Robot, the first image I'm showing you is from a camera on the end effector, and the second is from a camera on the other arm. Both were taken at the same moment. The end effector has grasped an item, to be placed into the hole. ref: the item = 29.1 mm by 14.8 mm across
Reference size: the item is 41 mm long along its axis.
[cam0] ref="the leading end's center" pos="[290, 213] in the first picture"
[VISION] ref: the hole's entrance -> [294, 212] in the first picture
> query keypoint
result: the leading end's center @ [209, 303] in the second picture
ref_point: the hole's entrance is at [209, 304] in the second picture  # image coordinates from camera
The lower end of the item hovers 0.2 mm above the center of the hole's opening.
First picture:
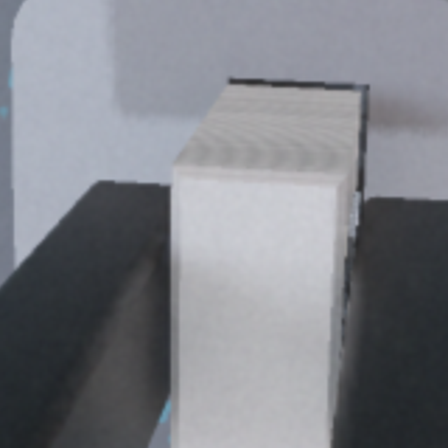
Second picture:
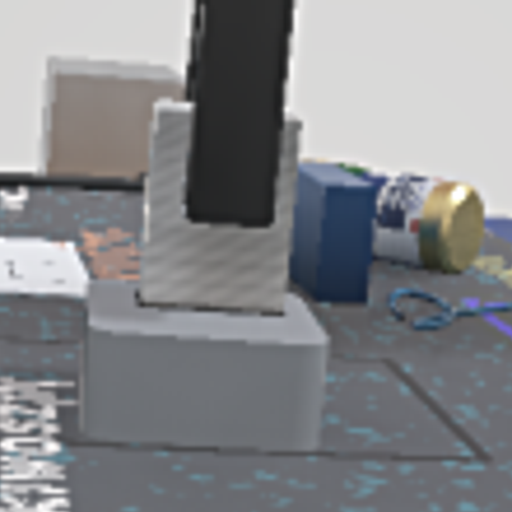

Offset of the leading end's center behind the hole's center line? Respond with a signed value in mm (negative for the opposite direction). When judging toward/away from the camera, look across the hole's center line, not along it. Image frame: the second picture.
-0.4
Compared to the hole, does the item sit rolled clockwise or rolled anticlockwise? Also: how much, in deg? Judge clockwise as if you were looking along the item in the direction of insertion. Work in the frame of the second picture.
0°
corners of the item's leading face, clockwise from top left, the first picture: [237, 91], [352, 97], [341, 329], [231, 322]
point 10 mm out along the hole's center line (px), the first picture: [286, 237]
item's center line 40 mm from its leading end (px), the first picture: [254, 336]
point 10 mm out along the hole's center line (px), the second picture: [213, 256]
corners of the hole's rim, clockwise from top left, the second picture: [135, 291], [276, 301], [286, 317], [137, 306]
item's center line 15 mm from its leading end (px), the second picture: [215, 232]
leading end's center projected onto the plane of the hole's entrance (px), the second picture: [209, 304]
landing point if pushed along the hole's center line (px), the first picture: [290, 212]
